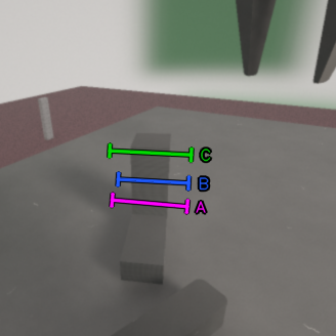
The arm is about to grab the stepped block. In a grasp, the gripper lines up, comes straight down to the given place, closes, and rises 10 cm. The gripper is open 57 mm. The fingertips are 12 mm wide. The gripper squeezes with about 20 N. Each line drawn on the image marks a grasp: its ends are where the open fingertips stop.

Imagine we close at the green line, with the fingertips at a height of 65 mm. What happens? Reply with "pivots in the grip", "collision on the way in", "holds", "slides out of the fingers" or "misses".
holds
